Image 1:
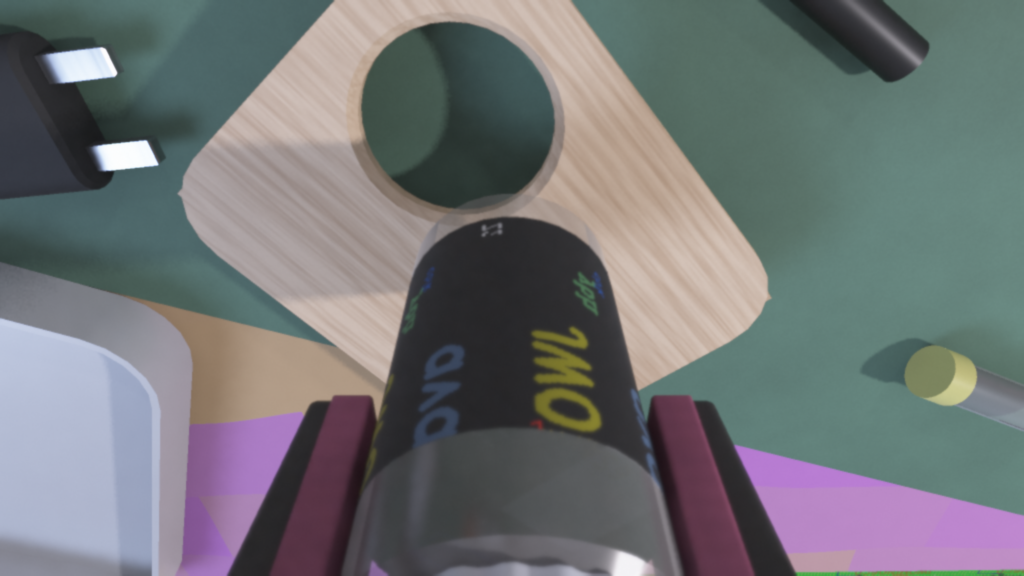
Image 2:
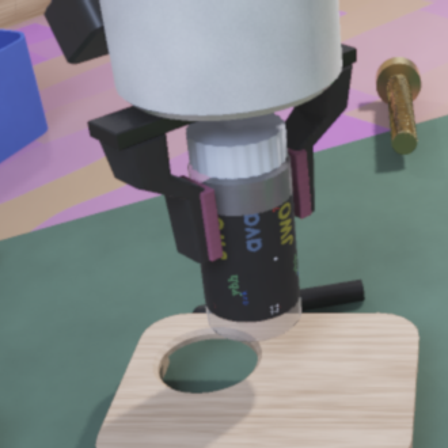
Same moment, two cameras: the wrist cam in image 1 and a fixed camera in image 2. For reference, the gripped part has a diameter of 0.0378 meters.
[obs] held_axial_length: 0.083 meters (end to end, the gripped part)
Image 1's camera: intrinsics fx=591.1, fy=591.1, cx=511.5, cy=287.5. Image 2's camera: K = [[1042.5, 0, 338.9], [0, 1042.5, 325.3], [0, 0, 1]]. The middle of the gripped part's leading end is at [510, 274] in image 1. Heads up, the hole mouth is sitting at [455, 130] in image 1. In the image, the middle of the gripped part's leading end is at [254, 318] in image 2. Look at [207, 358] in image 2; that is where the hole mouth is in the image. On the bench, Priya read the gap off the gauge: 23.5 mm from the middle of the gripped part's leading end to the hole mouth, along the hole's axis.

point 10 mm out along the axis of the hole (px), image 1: [449, 148]
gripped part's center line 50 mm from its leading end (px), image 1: [511, 487]
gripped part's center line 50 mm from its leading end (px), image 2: [243, 207]
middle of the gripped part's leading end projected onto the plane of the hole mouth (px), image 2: [261, 365]
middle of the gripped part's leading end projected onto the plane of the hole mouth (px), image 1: [514, 218]
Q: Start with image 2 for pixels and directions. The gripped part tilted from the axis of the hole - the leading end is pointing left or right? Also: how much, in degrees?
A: left, 2°
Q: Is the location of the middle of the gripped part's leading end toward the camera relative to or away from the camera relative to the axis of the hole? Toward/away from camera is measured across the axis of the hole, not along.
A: toward
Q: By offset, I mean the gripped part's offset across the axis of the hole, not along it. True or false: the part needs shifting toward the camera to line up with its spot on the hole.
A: False
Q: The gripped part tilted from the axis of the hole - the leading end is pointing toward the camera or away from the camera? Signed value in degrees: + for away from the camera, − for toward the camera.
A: -1
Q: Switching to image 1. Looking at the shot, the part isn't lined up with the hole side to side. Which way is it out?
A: Right
